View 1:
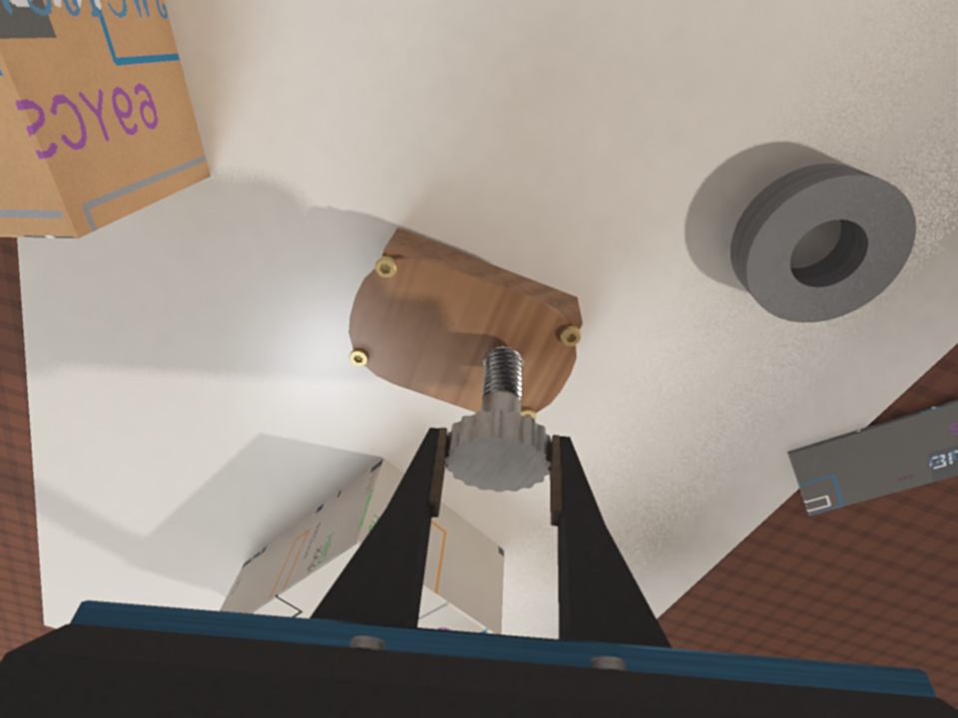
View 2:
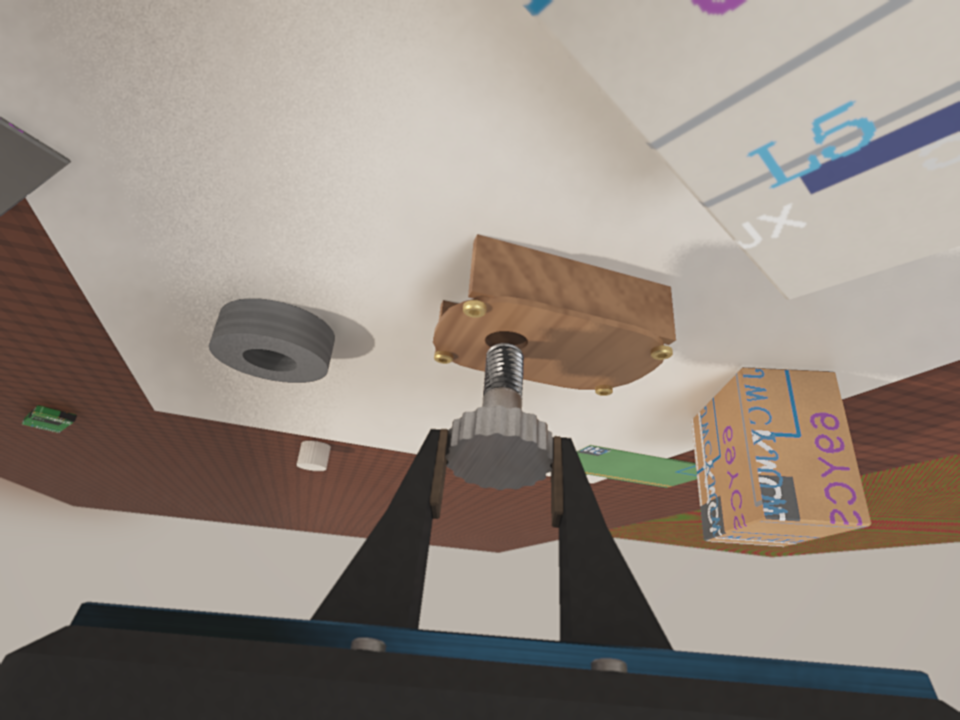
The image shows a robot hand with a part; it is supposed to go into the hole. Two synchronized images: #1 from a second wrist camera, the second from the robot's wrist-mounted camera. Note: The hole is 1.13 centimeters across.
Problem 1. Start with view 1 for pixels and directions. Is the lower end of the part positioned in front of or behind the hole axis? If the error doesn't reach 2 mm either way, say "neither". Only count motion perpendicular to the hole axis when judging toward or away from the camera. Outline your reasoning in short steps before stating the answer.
View 1: tip at (503,358), hole at (503,364)
View 2: tip at (505,355), hole at (506,341)
Let g be the gap along the axis, d the offset away from view 1's camera, and s the offset to the right in view 1
s ≈ 0.1 mm
In view 1 it looks -1.5 mm out along the axis: 0.54 g + 0.84 d = -1.5
In view 2 it looks 3.7 mm out along the axis: 0.89 g - 0.46 d = 3.7
Solving: g = 2.4 mm, d = -3.3 mm
So: in front

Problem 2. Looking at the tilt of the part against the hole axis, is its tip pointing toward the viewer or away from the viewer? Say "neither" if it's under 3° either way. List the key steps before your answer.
If it were straight, the part would be seen about 32° from end-on
It's seen about 48° from end-on
Its tail end leans 48 - 32 = 16° away from the viewer, so its tip points toward the viewer
So: toward
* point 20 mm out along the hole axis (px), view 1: (500,409)
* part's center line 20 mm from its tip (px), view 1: (500,420)
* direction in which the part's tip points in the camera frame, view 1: [0.07, -0.74, 0.66]
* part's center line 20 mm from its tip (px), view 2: (501,417)
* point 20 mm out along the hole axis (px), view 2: (502,414)
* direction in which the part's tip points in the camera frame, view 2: [0.07, -0.74, 0.66]
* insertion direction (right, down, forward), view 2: [0.07, -0.90, 0.43]
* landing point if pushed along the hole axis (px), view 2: (505,347)
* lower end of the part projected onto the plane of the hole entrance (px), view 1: (504,354)

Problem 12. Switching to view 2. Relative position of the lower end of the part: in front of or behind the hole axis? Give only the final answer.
behind

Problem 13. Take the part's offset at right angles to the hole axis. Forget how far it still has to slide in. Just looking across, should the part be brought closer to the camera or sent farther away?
closer

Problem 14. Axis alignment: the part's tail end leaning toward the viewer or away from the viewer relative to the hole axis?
toward
